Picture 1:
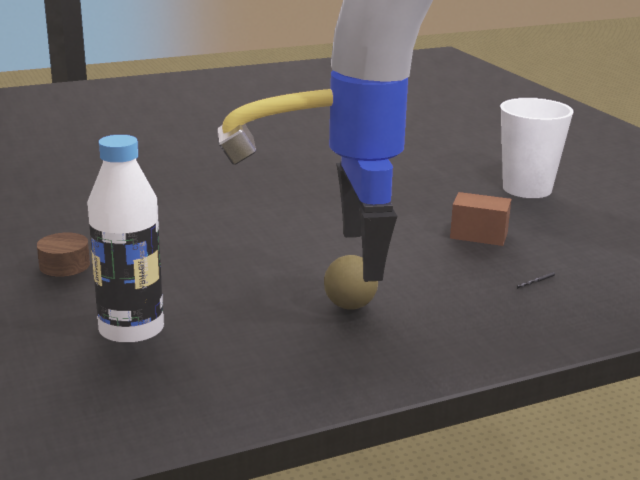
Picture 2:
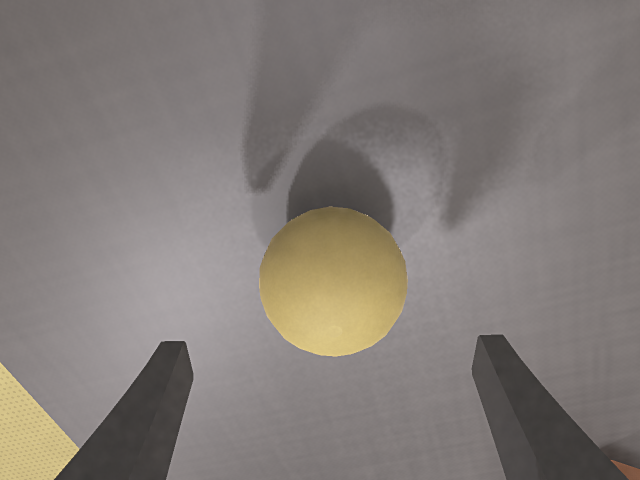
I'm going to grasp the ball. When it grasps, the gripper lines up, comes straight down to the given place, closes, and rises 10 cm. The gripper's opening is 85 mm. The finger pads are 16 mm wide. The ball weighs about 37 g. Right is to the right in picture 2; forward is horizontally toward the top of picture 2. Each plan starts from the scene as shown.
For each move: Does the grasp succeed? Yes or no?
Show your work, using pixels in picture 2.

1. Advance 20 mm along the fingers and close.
Open fingertips: (204, 314) and (458, 308)
Their height above the table: 29 mm
Way in: clear.
The fingers overlap it by 19 mm from their tips.
Width at the pads: 46 mm
Once gripped, the pads press on it about 15° from head-on.
Weight: about 37 g
Center of mass: (332, 280), 9 mm horizontally from the middle of where it's gripped
The pads can hold that.
Answer: Yes

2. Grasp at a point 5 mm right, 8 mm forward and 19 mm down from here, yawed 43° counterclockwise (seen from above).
Open fingertips: (259, 360) and (452, 213)
Their height above the table: 30 mm
Way in: clear.
The fingers overlap it by 19 mm from their tips.
Width at the pads: 46 mm
Once gripped, the pads press on it about 10° from head-on.
Weight: about 37 g
Center of mass: (332, 280), 4 mm horizontally from the middle of where it's gripped
The pads can hold that.
Answer: Yes

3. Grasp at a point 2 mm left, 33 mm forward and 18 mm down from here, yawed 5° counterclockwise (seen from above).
Open fingertips: (185, 242) and (472, 214)
Their height above the table: 31 mm
Way in: clear.
The fingers overlap it by 11 mm from their tips.
They meet a corner or a slope.
That's too steep for friction to hold.
Answer: No

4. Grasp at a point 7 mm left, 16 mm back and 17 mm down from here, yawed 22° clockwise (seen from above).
Open fingertips: (188, 317) and (418, 381)
Their height above the table: 32 mm
Way in: clear.
The fingers overlap it by 9 mm from their tips.
They meet a corner or a slope.
That's too steep for friction to hold.
Answer: No

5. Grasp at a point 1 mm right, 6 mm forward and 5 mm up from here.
Open fingertips: (187, 357) and (488, 352)
Their height above the table: 55 mm
Way in: clear.
Between the pads: nothing. They close 6 mm short of it.
Answer: No
